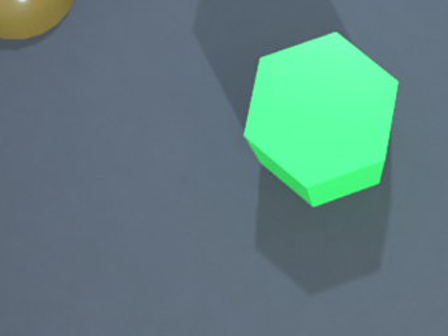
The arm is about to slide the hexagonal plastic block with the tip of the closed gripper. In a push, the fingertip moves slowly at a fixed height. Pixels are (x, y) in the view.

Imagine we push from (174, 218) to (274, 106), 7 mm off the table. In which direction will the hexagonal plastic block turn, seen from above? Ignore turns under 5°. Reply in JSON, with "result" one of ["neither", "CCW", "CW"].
{"result": "CW"}
